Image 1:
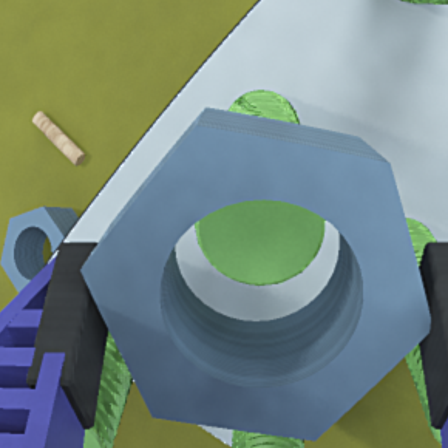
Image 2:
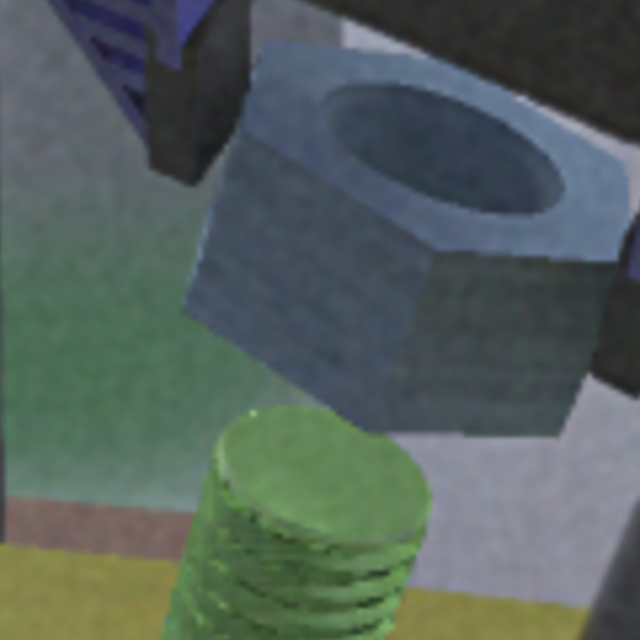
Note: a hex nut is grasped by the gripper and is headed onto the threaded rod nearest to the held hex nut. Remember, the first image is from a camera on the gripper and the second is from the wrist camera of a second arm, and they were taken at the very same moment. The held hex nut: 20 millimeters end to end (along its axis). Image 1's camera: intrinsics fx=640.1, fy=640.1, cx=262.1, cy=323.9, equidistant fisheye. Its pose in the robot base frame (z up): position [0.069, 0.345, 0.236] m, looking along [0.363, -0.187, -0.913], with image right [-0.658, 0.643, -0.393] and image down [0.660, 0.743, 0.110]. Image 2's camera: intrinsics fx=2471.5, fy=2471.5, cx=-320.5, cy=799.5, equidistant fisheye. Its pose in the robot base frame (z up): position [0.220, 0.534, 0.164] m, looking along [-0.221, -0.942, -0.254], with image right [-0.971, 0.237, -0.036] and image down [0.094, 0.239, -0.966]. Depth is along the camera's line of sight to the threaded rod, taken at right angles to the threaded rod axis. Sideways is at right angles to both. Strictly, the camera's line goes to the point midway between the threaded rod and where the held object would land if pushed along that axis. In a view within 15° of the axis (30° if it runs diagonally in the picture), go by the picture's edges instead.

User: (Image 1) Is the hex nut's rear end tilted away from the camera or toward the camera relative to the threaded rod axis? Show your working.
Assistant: Leading end at (257, 246)
20 mm back along its center line: (262, 298)
If it were straight, that would be at (256, 307)
The difference has a component of 9.1 px toward the camera
At about 7.36 px/mm, that's 9.1 / 7.36 = 1.2 mm
Its rear end leans asin(1.2 / 20) = 3° that way, so its leading end points away from the camera
Answer: Toward
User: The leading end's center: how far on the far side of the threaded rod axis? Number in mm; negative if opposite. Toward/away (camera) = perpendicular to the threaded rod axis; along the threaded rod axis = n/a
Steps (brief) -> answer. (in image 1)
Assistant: Image 1: leading end at (257, 246), threaded rod at (260, 228)
Image 2: leading end at (378, 321), threaded rod at (327, 469)
Let g be the gap along the axis, d the offset away from image 1's camera, and s the offset to the right in image 1
s ≈ -0.4 mm
In image 1 it looks 2.7 mm out along the axis: 0.35 g + 0.94 d + 0.01 s = 2.7
In image 2 it looks 15.7 mm out along the axis: 0.83 g - 0.54 d - 0.14 s = 15.7
Solving: g = 16.7 mm, d = -3.3 mm
Answer: -3.3
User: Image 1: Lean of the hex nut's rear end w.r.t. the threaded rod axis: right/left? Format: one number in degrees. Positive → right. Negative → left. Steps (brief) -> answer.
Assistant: Leading end at (257, 246)
20 mm back along its center line: (262, 298)
If it were straight, that would be at (256, 307)
The difference has a component of 5.7 px right
At about 8.25 px/mm, that's 5.7 / 8.25 = 0.7 mm
Its rear end leans asin(0.7 / 20) = 2° that way, so its leading end points left
Answer: +2
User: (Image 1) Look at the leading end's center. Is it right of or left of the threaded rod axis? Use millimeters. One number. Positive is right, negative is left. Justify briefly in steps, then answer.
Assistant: Leading end at (257, 246), threaded rod at (260, 228)
Gap along the axis ≈ 16.7 mm
Pushed straight on, it lands at (258, 210)
Its miss has a component of 2.5 px left
Scale that way ≈ 5.73 px/mm
Offset = 2.5 / 5.73 = 0.4 mm
Answer: -0.4
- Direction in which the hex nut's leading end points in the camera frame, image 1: [-0.04, -0.43, 0.90]
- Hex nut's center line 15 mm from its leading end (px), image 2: (426, 193)
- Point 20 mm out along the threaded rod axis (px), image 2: (378, 308)
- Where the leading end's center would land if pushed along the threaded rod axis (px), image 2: (336, 454)
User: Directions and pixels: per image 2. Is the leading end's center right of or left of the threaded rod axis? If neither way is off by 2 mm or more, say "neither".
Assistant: neither
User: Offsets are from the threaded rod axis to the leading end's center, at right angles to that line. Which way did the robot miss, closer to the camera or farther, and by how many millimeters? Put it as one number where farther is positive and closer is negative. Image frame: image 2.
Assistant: +3.2 mm
